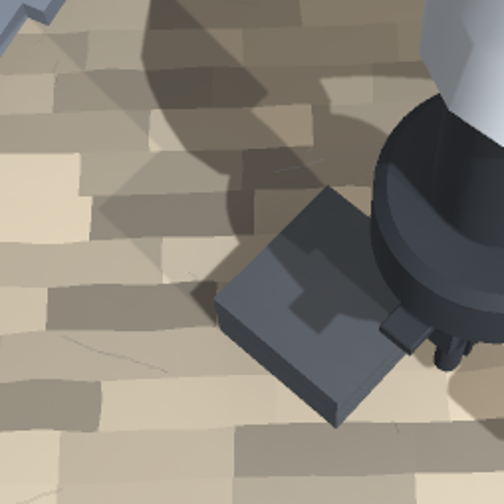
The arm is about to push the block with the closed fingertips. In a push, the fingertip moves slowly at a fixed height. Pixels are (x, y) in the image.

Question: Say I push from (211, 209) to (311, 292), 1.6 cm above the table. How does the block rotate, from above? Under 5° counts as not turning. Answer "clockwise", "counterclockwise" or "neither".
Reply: neither
